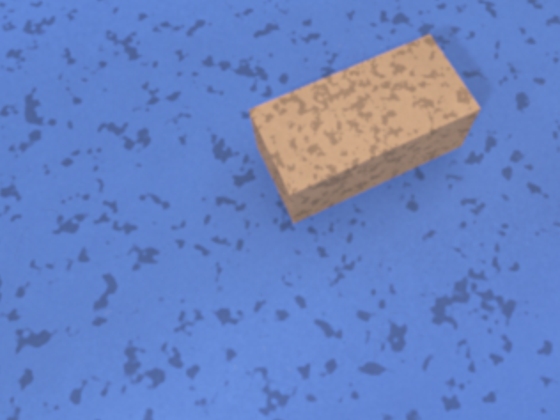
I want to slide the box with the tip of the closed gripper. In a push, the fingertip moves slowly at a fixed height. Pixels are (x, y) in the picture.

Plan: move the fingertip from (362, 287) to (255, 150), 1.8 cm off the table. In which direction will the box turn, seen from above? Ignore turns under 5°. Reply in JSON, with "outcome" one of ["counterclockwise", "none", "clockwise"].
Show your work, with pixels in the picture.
In the picture, it goes mostly up.
The center of mass is at (361, 129).
The push's line passes left of the center of mass.
Pushing up, left of the center of mass, turns it clockwise.
Answer: {"outcome": "clockwise"}
